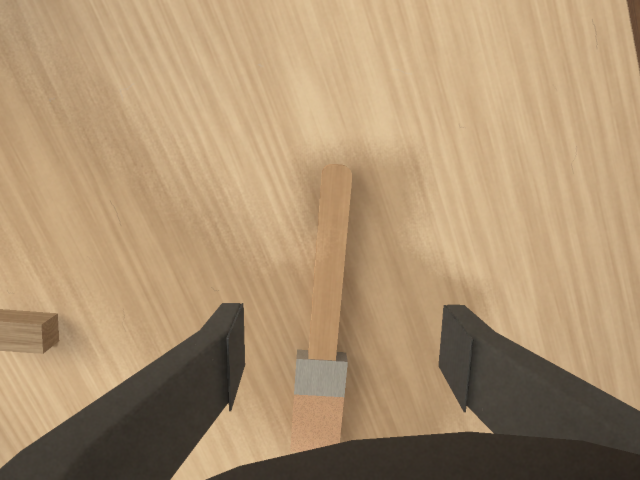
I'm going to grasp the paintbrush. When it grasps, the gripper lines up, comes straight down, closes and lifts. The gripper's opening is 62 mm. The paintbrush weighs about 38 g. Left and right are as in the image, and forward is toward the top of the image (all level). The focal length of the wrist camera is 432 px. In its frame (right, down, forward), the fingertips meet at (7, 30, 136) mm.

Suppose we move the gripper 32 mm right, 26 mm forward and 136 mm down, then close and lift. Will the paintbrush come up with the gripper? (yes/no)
no
